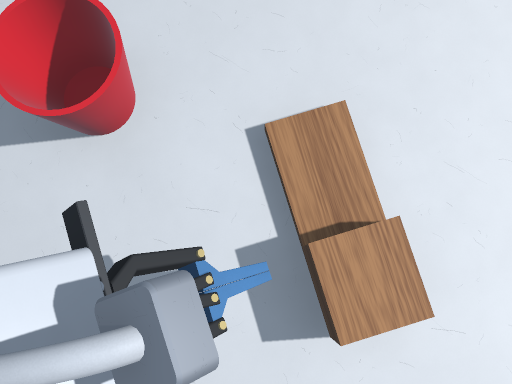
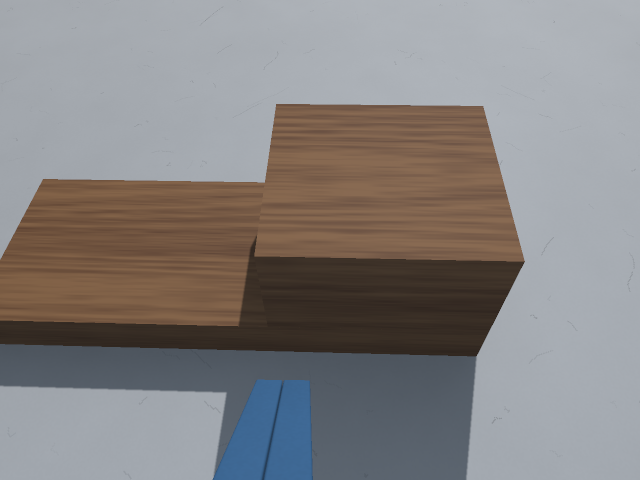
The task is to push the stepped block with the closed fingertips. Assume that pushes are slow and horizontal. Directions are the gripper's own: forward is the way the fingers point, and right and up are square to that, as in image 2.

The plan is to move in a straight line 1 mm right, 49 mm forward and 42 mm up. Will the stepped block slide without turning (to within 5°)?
Yes

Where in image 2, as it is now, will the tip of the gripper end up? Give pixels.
(301, 199)

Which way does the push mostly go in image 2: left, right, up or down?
up

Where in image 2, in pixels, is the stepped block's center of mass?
(302, 239)

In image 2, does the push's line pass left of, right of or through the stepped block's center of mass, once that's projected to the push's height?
Through it

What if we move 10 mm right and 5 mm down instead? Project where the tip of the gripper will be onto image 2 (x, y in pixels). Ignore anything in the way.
(331, 442)
